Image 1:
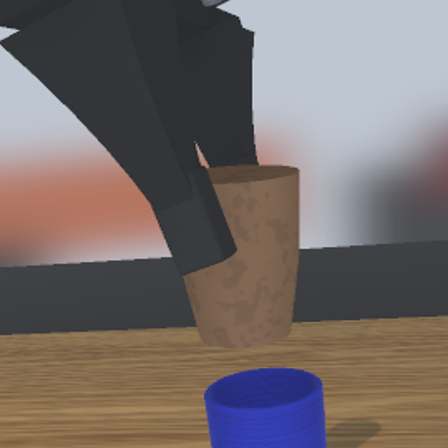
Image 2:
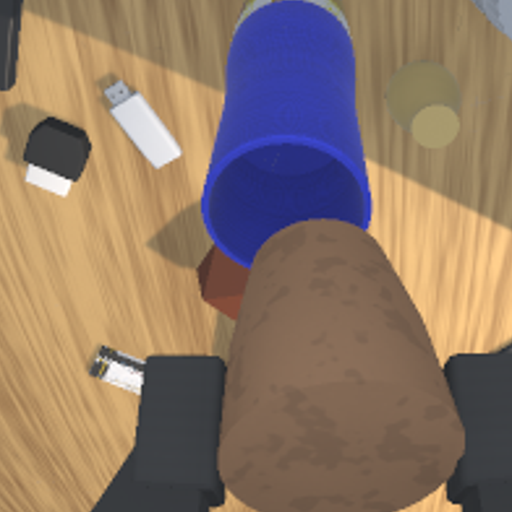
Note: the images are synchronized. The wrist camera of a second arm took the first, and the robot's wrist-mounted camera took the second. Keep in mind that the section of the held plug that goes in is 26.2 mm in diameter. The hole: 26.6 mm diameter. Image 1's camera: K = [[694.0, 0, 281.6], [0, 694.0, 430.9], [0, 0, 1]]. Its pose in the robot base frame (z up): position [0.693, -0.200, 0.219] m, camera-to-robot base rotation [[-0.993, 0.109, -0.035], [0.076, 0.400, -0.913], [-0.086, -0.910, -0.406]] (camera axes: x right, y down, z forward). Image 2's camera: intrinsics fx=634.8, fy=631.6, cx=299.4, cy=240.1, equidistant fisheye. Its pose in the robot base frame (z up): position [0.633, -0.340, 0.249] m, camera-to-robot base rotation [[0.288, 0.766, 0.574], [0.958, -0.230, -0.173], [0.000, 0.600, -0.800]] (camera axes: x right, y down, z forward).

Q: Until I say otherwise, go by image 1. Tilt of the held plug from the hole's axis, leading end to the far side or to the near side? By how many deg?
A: 4 degrees to the far side

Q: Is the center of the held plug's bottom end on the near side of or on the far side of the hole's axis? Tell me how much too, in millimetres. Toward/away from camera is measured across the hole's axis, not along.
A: 5 mm to the near side

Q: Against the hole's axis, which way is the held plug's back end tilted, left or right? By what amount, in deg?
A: 2 degrees right

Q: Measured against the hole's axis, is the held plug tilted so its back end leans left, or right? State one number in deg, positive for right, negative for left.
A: 2

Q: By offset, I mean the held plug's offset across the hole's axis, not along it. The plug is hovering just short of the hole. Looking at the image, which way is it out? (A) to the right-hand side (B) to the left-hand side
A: B

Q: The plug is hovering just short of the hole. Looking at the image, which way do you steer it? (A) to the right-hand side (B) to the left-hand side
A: A
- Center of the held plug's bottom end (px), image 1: [245, 332]
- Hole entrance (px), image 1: [263, 386]
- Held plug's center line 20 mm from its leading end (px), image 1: [238, 244]
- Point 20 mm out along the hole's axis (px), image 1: [254, 306]
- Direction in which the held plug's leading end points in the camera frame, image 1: [0.05, 0.88, 0.46]
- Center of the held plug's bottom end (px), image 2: [319, 277]
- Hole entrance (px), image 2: [286, 212]
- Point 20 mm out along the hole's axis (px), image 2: [284, 290]
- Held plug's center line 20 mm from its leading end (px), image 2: [331, 372]
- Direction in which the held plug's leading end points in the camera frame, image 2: [-0.05, -0.56, 0.82]
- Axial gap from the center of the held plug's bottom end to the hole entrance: 15 mm
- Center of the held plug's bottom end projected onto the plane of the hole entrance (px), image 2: [317, 218]
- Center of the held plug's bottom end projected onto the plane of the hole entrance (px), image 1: [252, 394]
